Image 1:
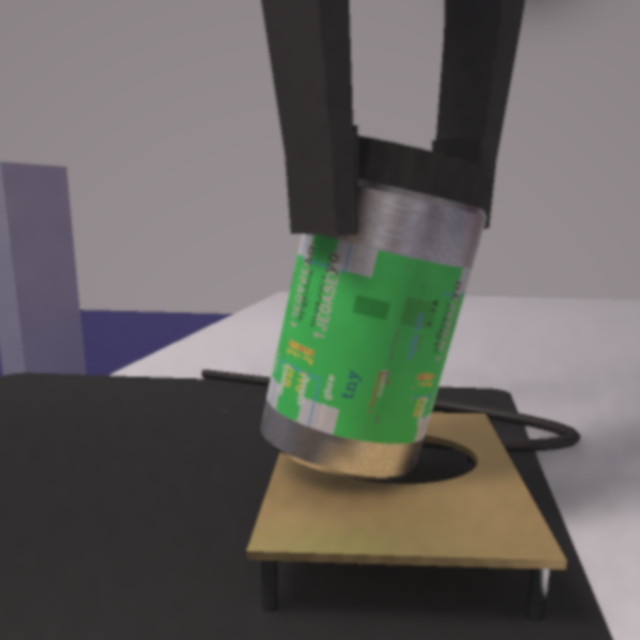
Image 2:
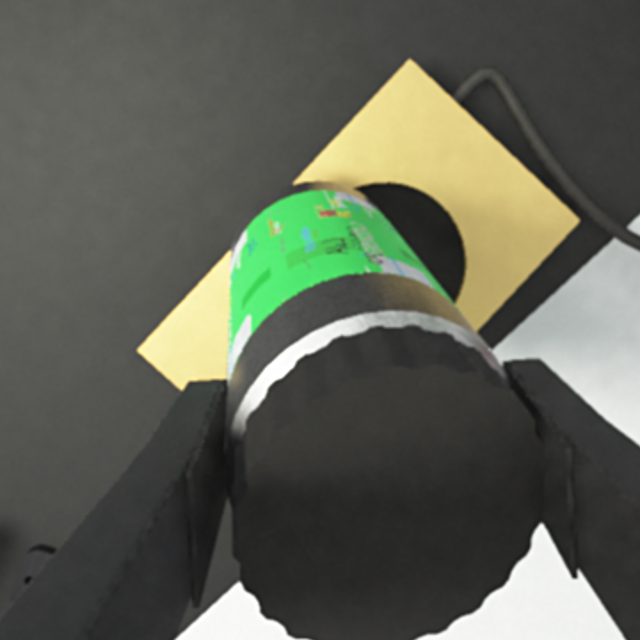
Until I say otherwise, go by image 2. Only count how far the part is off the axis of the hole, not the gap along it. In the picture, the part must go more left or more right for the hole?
More right

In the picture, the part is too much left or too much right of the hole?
Too much left

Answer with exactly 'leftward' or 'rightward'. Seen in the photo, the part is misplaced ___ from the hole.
leftward

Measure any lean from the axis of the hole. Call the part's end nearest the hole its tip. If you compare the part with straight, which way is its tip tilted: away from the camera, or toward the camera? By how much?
Toward the camera, 10 degrees

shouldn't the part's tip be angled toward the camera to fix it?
no

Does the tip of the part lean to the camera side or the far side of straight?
It leans to the camera side, by 10°.

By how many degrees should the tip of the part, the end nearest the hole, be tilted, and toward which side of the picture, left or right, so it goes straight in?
8° to the right

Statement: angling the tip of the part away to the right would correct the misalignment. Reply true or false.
true

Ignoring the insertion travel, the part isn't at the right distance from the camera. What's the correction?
Move it farther from the camera.
